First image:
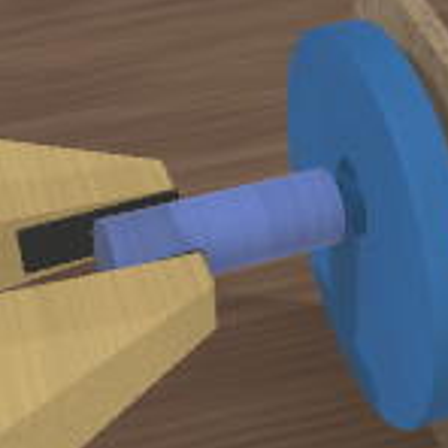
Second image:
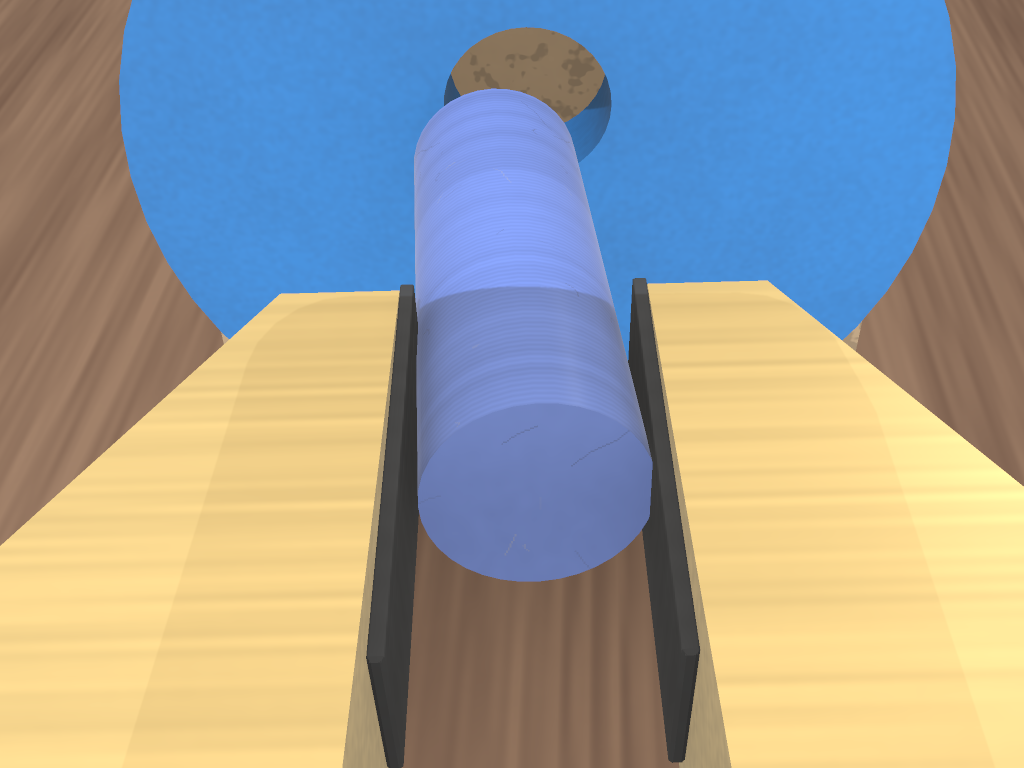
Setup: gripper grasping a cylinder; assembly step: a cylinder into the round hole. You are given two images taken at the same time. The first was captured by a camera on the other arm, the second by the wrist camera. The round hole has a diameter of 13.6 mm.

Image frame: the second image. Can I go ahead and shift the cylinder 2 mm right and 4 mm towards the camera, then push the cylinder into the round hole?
No. Swing the cylinder's tail end 5 degrees left and 5 degrees away from the camera, pivoting on its leading end. Then make that move, and guide it straight in.
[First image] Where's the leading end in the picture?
(327, 205)
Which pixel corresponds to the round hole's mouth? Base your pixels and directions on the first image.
(351, 197)
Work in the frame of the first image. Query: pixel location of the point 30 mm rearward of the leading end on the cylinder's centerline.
(162, 245)
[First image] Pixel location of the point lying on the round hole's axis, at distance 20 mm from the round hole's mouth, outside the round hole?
(238, 223)
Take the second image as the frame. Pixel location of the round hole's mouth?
(527, 106)
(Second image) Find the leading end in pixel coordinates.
(495, 165)
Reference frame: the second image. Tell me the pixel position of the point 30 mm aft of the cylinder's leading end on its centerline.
(523, 389)
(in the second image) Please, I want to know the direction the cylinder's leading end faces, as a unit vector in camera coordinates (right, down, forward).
[-0.07, -0.60, 0.80]
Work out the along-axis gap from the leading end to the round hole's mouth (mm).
3 mm
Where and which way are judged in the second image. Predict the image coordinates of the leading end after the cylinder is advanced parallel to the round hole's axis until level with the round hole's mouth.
(496, 144)
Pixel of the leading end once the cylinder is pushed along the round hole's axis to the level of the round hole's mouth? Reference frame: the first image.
(345, 201)
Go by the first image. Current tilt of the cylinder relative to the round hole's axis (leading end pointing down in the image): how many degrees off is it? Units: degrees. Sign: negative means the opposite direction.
-1
